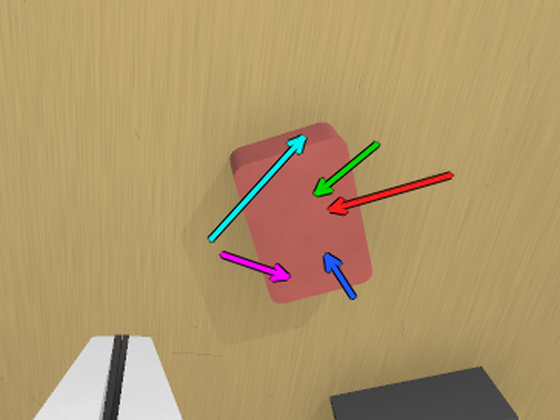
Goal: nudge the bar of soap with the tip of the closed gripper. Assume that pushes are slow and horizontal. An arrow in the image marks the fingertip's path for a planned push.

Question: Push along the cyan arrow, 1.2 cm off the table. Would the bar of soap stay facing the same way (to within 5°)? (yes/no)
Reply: no
